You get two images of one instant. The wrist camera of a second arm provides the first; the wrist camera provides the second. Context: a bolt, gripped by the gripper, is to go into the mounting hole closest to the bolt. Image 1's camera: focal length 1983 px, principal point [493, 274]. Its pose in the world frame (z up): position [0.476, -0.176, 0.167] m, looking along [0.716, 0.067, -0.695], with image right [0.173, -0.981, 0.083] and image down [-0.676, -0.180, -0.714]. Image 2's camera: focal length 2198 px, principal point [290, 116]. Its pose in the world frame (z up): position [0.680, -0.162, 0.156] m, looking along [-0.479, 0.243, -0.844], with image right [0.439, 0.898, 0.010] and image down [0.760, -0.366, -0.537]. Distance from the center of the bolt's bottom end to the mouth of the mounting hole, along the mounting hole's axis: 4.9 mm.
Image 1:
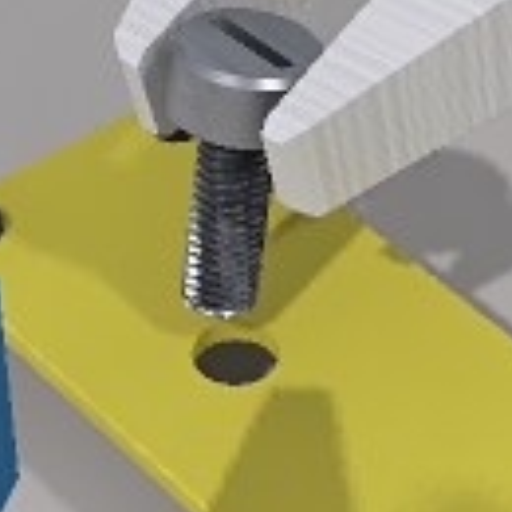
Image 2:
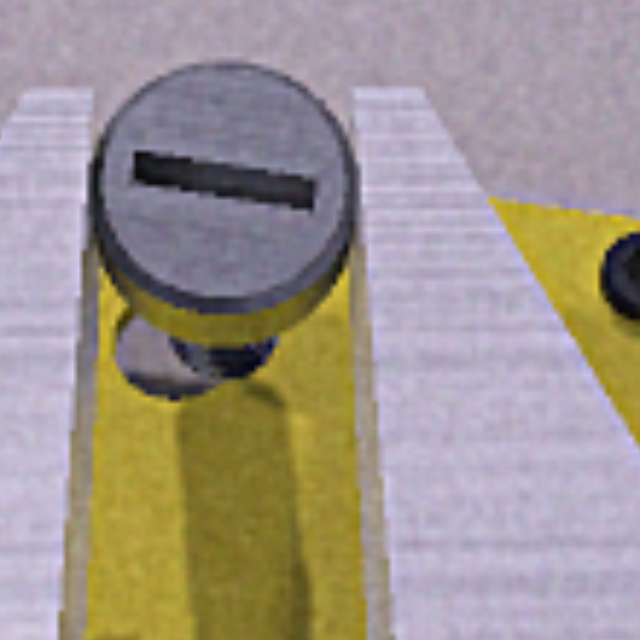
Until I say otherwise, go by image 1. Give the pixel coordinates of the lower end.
[218, 297]
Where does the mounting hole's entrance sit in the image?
[235, 353]
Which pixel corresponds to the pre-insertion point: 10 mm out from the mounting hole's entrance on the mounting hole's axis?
[235, 284]
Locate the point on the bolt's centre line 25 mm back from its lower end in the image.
[245, 87]
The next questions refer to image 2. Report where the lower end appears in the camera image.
[224, 327]
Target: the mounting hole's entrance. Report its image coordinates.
[176, 341]
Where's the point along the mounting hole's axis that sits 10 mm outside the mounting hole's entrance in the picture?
[171, 274]
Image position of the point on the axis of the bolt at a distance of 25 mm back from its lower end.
[224, 209]
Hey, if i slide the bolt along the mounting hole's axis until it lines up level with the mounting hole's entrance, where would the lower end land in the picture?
[225, 358]
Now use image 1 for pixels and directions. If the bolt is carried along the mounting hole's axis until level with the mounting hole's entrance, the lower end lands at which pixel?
[218, 330]
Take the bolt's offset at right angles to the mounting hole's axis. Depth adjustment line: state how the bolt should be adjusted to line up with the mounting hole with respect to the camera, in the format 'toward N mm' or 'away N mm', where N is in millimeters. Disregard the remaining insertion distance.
toward 3.4 mm
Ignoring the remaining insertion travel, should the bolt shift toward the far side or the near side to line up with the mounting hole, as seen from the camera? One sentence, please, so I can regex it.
It should shift toward the near side.
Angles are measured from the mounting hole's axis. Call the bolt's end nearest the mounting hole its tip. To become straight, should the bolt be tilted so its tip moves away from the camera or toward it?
It should be tilted so its tip moves away from the camera.
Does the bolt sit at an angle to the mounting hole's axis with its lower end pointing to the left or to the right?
Left
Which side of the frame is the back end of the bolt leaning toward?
Right
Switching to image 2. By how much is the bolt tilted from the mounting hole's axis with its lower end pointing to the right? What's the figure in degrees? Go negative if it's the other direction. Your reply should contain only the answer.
0
